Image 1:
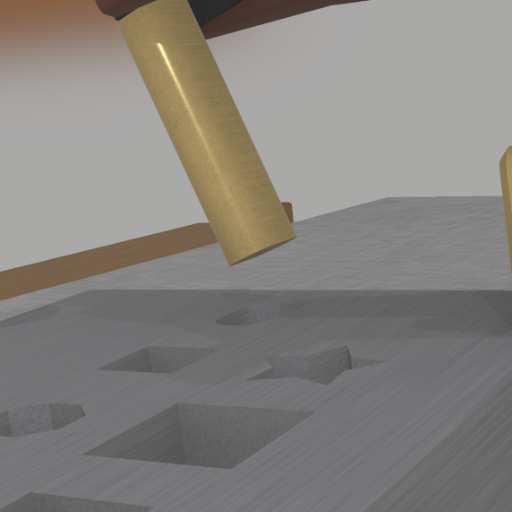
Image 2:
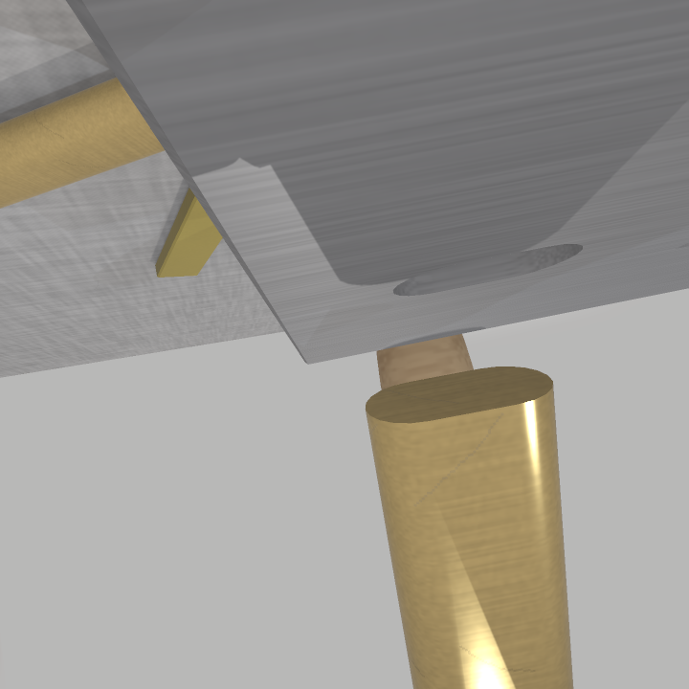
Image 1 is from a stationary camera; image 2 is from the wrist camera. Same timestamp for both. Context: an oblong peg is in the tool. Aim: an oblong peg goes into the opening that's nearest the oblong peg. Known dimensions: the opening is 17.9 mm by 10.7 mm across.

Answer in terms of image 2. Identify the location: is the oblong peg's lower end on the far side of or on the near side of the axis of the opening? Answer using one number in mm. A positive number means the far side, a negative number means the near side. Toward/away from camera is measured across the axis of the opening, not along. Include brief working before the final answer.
Image 2: tip at (456, 392), opening at (485, 272)
Image 1: tip at (263, 251), opening at (255, 313)
Let g be the gap along the axis, d the offset away from image 2's camera, and s the offset to the right in image 2
s ≈ -5.0 mm
In image 2 it looks 9.9 mm out along the axis: 0.98 g + 0.2 d + 0.01 s = 9.9
In image 1 it looks 2.8 mm across the axis (right is positive): -0.97 d - 0.26 s = 2.8
Solving: g = 10.5 mm, d = -1.5 mm
Final answer: -1.5
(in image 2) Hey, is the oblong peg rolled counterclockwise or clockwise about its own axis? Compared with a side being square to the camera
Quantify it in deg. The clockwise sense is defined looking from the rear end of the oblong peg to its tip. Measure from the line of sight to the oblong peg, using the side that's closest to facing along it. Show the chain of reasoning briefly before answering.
Across its tip, its midline runs from (366, 409) to (546, 375)
Square to the camera, that would run from (366, 400) to (553, 382)
So it's rolled about 14° clockwise
Final answer: 14° clockwise
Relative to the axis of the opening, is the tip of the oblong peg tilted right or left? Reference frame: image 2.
right
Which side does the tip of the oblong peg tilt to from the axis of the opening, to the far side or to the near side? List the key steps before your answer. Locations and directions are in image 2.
If it were straight, the oblong peg would be seen about 91° from end-on
It's seen about 112° from end-on
Its rear end leans 112 - 91 = 21° to the far side, so its tip points to the near side
Final answer: near side
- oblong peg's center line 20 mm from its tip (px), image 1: (217, 152)
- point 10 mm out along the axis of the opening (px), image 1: (249, 259)
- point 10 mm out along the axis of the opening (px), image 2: (510, 375)
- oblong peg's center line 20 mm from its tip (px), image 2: (478, 574)
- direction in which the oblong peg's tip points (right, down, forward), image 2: [-0.17, -0.95, -0.26]
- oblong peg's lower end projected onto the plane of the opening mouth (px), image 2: (431, 282)
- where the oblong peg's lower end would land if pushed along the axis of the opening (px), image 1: (269, 307)
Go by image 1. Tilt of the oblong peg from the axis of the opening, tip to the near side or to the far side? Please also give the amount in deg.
12° to the near side
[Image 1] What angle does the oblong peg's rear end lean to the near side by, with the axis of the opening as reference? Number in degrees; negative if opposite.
-12
